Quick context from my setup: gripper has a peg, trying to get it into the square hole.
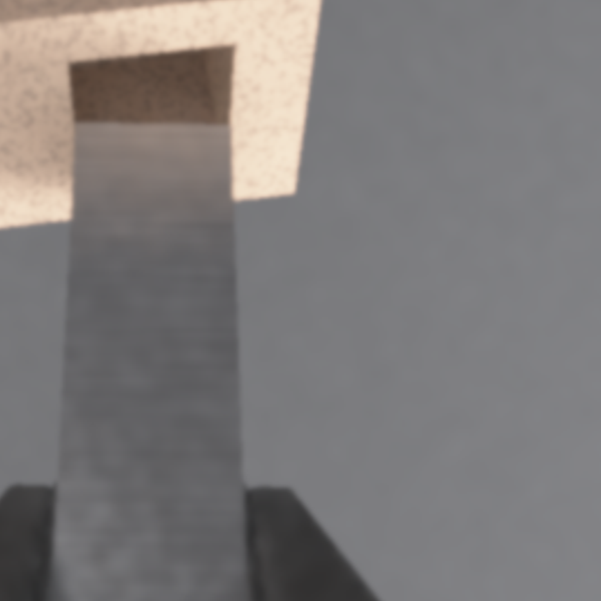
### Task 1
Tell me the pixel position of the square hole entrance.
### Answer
(153, 118)

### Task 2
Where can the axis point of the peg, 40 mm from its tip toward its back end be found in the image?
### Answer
(150, 509)

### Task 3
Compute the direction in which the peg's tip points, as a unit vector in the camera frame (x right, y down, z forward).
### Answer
[0.00, -0.90, 0.44]

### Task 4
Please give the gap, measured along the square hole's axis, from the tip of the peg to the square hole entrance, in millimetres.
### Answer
6 mm

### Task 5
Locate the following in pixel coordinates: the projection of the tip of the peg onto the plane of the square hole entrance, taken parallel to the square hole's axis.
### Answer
(145, 138)

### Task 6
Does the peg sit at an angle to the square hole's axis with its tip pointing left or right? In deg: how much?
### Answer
Right, 8°

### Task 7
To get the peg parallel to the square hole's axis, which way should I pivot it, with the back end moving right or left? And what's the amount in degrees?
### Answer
Right, 8°

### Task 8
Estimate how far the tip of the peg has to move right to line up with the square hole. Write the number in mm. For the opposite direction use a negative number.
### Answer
1

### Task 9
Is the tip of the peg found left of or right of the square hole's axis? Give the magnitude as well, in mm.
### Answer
Left, 1 mm

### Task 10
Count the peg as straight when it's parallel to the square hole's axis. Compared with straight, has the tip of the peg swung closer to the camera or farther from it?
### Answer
farther

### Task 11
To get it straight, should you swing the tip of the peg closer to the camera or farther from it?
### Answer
closer

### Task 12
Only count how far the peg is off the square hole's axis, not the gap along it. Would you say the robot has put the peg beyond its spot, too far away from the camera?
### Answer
Yes

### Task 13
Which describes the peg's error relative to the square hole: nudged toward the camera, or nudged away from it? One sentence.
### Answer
It's nudged away from the camera.

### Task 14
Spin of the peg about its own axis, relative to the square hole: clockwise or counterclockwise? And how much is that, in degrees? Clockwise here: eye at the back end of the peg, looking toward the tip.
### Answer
Clockwise, 1°

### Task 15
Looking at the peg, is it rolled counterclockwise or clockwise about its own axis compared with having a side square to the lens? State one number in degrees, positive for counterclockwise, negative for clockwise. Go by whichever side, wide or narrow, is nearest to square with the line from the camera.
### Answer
0
